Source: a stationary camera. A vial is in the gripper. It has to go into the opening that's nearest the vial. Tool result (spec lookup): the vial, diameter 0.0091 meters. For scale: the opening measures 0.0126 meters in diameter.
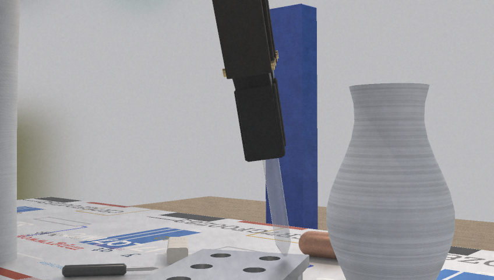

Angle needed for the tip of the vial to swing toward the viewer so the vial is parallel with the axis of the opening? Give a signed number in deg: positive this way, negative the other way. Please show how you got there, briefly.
If it were straight, the vial would be seen about 78° from end-on
It's seen about 66° from end-on
Its back end leans 78 - 66 = 12° toward the viewer, so its tip points away from the viewer
So: 12
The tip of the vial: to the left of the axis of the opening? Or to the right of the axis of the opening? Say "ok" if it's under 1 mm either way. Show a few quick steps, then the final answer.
Tip at [285, 255], opening at [269, 258]
Gap along the axis ≈ 2.0 mm
Pushed straight in, it lands at [285, 259]
Its miss has a component of 15.5 px to the right
Scale that way ≈ 1.71 px/mm
Offset = 15.5 / 1.71 = 9.1 mm
So: Right
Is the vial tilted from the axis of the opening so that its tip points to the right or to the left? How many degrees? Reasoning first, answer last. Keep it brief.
Tip at [285, 255]
50 mm back along its center line: [272, 174]
If it were straight, that would be at [284, 169]
The difference has a component of 12.0 px to the left
At about 1.74 px/mm, that's 12.0 / 1.74 = 6.9 mm
Its back end leans asin(6.9 / 50) = 8° that way, so its tip points to the right
So: 8 degrees right
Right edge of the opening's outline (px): [280, 258]
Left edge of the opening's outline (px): [259, 258]
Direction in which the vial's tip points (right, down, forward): [0.16, 0.96, 0.22]
